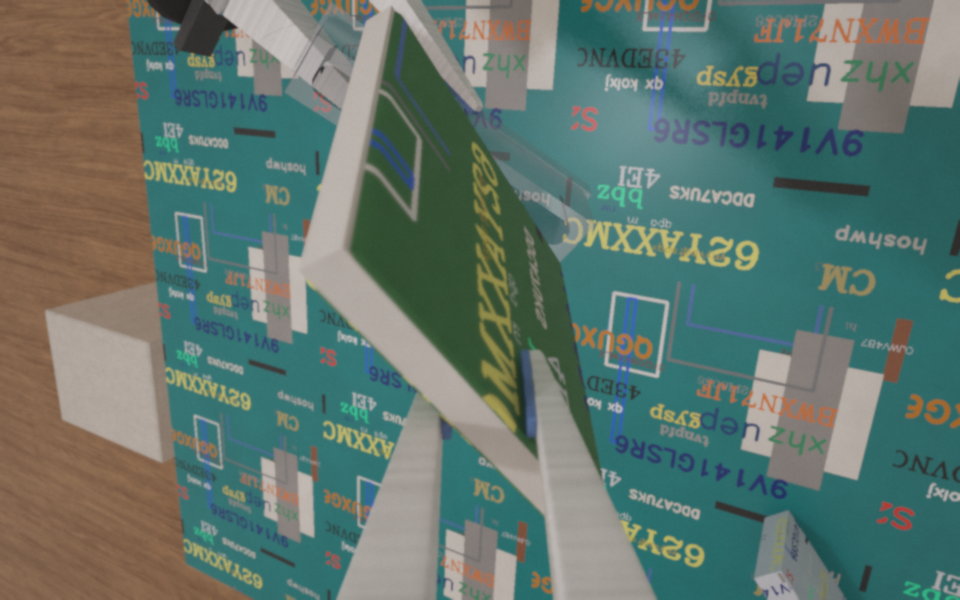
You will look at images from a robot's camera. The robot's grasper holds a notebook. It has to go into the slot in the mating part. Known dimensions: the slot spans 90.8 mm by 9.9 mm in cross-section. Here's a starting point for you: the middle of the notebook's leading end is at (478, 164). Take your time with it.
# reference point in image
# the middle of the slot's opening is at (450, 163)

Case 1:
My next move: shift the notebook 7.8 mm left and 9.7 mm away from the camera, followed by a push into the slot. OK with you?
No. Tilt the notebook's rear end 5 degrees towards the camera, pivoting on its leading end. Roll it 24 degrees counterclockwise, as seen from its rear end. Then make that move, and slide it straight in.

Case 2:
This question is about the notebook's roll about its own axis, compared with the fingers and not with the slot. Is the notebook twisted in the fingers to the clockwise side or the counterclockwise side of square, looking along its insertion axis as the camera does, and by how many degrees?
the counterclockwise side, 28 degrees

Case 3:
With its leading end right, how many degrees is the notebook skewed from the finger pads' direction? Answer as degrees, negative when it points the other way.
-1
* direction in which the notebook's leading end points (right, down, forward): [-0.03, -0.67, 0.74]
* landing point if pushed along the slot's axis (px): (477, 132)
